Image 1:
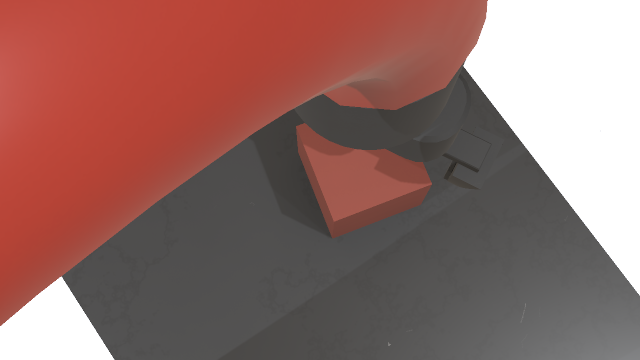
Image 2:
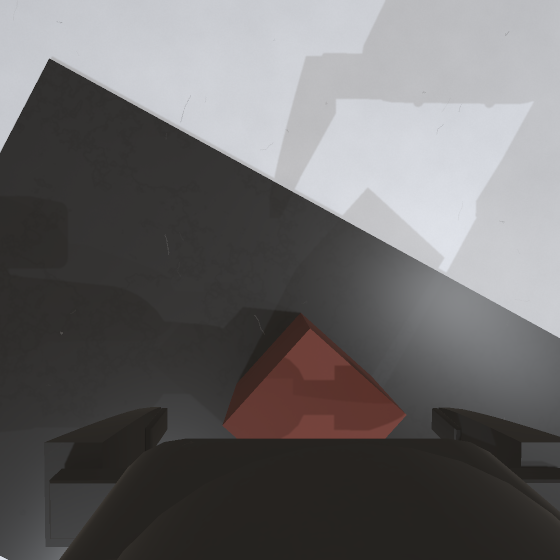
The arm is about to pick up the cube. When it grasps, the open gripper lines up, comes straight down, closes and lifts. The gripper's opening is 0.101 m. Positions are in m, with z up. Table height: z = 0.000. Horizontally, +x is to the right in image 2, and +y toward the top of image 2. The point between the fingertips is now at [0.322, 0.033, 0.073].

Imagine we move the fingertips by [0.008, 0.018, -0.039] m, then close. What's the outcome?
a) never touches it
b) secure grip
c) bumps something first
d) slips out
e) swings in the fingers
d

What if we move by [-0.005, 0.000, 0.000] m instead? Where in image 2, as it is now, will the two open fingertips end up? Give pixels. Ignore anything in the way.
[155, 418] and [418, 418]

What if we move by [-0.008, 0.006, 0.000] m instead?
[146, 401] and [410, 402]

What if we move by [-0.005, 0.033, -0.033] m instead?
[178, 320] and [392, 321]

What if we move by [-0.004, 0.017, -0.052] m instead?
[189, 345] and [381, 346]
